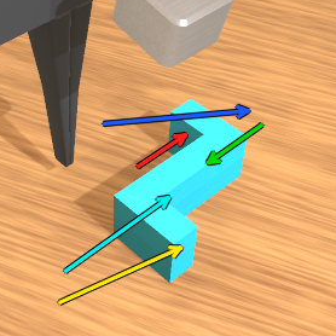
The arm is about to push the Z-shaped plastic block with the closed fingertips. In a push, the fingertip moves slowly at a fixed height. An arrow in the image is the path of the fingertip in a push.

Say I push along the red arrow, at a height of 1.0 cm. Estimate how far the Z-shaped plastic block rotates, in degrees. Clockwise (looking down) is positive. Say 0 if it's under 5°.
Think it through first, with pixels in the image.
The push goes from (138, 166) to (185, 135).
In the image, it goes mostly right.
The center of mass is at (181, 184). Projected to the push's height, it's at (180, 191).
The push's line passes above the center of mass.
Pushing right, above the center of mass, turns it clockwise.
Answer: 8
